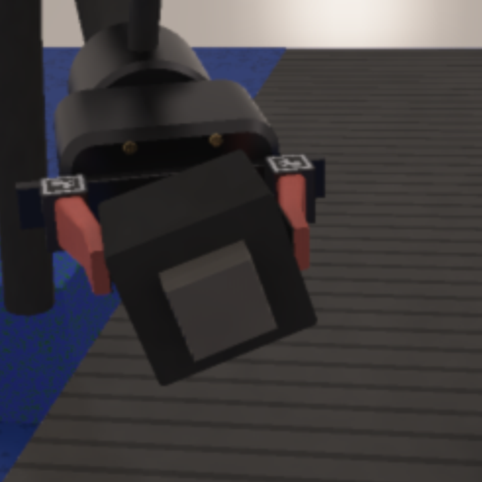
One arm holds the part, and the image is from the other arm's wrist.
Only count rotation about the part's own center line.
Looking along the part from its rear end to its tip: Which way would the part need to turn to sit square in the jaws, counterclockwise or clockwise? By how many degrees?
17° counterclockwise
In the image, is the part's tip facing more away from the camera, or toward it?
Toward
